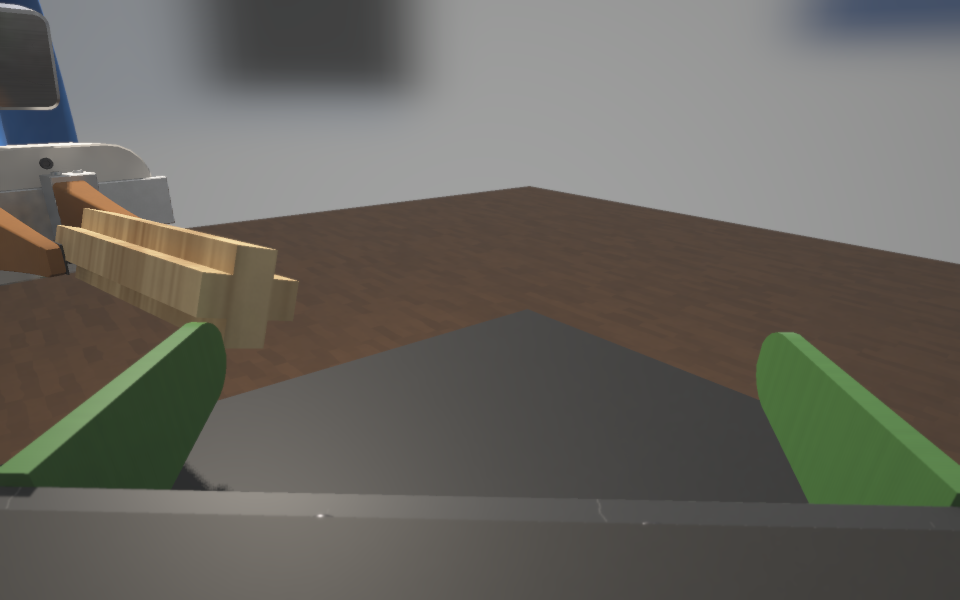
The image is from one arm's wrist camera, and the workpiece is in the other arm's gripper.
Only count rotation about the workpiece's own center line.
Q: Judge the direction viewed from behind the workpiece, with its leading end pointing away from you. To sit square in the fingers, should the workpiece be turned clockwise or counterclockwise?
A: Clockwise
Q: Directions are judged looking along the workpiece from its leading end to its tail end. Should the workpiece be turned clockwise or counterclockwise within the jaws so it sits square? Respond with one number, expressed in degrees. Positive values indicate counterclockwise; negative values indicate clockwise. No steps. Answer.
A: 17.7
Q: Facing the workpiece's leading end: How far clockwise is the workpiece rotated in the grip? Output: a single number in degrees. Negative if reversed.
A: 17.7
